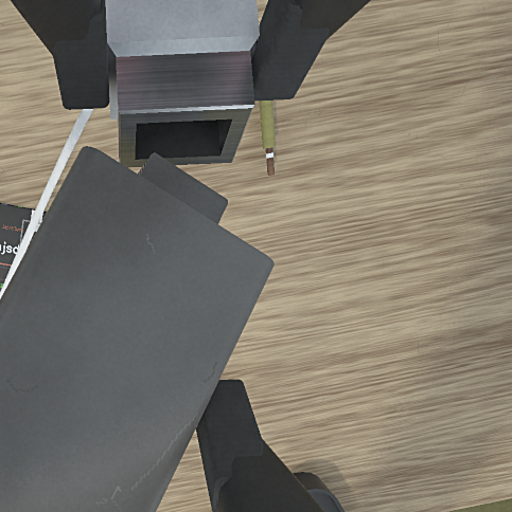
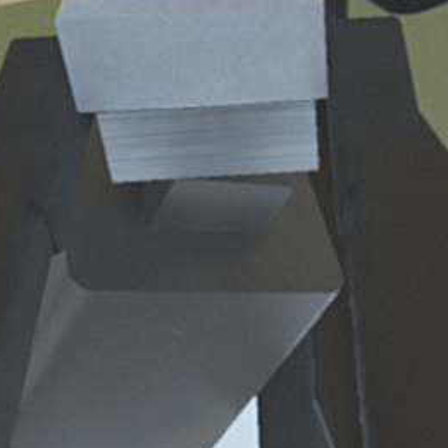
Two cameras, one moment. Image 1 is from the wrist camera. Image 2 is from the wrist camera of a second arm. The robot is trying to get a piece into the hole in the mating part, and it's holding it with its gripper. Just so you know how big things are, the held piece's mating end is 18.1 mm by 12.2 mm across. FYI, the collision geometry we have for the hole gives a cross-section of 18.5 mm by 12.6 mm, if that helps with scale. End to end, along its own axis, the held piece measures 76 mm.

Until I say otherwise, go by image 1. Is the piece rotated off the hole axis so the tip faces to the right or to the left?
Right
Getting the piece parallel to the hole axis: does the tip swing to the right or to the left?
Left
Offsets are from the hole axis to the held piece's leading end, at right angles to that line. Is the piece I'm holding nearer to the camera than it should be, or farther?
It's farther than it should be.
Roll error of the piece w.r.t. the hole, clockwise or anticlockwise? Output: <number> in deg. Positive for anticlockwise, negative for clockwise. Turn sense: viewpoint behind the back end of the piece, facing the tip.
-16
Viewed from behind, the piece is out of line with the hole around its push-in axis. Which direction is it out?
Clockwise
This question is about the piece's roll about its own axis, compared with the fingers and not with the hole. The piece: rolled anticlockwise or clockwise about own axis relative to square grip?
Clockwise
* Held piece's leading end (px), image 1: (181, 186)
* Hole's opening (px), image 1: (180, 140)
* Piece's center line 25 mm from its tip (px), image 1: (128, 290)
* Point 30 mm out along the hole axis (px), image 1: (189, 282)
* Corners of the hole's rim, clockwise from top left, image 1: (136, 123), (232, 118), (220, 155), (134, 159)
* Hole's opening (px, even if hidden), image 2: (220, 125)
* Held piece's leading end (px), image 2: (227, 150)
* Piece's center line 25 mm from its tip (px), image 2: (164, 255)
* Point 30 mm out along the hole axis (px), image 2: (240, 272)
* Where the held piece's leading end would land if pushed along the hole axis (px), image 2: (221, 107)
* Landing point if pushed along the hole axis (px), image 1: (179, 150)
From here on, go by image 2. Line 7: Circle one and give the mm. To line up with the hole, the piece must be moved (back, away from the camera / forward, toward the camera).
Forward, toward the camera, 3.6 mm
